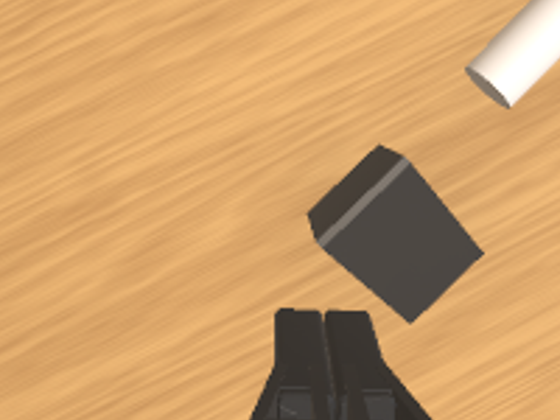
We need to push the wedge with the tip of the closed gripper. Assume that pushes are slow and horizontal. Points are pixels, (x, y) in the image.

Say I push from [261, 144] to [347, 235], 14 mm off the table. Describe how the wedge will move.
It slides, and turns counterclockwise by about 40° (seen from above).
